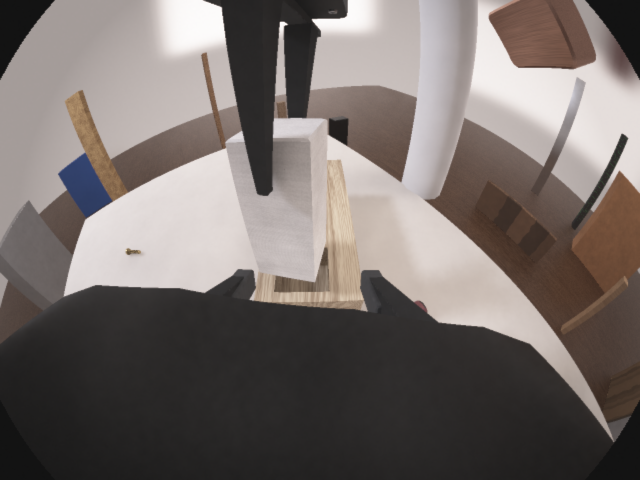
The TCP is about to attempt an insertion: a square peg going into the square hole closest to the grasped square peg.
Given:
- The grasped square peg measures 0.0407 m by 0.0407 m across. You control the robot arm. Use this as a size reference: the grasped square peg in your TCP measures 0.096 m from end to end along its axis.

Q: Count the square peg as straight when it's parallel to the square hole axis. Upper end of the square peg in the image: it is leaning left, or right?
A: right

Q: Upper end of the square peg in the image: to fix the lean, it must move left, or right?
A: left

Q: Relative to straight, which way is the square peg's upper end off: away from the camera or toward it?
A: Its upper end is off away from the camera.

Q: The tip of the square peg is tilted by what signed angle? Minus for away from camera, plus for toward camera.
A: +5.3°

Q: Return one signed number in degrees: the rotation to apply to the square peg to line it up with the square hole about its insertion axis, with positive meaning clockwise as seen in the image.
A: -12.5

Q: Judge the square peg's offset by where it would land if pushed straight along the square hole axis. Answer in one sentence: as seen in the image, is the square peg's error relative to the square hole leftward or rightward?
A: Its error is leftward.

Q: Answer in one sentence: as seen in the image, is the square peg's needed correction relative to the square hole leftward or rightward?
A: Its needed correction is rightward.

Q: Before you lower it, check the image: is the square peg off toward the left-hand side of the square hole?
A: Yes
